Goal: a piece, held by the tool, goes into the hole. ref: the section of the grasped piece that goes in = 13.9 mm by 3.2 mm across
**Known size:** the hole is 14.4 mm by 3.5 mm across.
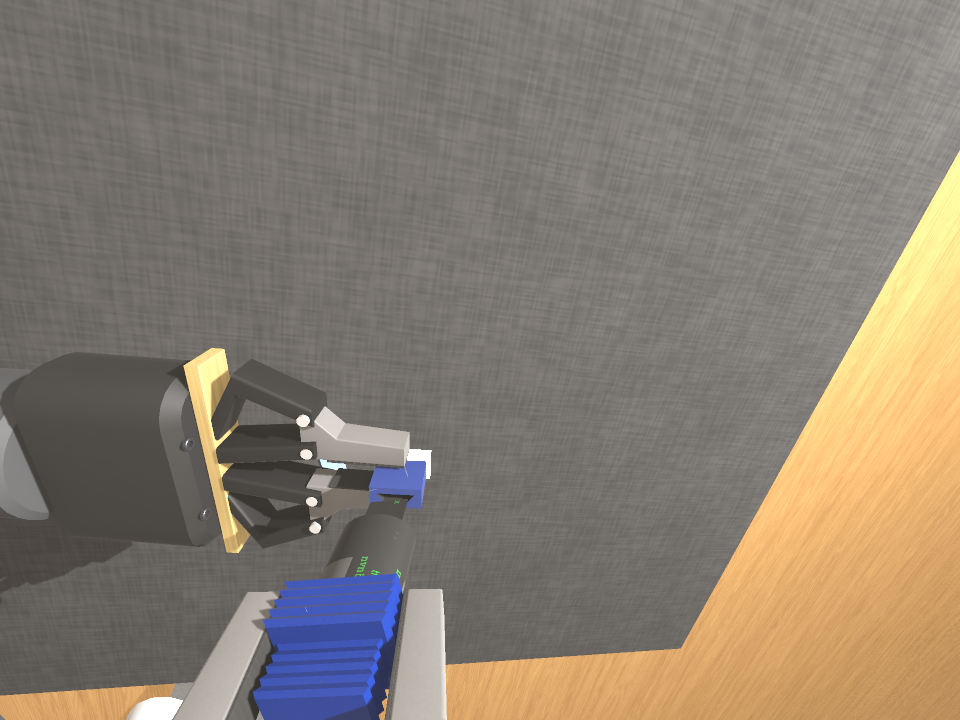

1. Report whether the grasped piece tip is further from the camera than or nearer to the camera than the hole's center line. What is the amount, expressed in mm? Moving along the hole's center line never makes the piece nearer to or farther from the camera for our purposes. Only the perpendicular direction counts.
Nearer, 7 mm
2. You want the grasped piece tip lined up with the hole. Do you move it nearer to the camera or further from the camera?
Further
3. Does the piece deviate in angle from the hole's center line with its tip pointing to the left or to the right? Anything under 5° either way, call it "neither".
neither
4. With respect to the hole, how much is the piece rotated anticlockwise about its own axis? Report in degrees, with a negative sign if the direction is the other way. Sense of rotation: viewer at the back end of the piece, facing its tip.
12
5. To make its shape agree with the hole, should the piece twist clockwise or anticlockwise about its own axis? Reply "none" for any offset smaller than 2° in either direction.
Clockwise
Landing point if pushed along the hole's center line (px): (395, 483)
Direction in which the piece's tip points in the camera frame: [0.06, -0.32, 0.95]
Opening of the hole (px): (395, 498)
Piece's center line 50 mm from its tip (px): (340, 642)
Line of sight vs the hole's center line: 44°
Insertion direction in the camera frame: [0.01, -0.40, 0.92]
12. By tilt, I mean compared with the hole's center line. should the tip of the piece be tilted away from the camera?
no
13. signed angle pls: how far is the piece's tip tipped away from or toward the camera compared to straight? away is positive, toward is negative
+4°
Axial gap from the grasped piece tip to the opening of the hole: 10 mm
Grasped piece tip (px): (390, 504)
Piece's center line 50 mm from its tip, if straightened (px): (352, 653)
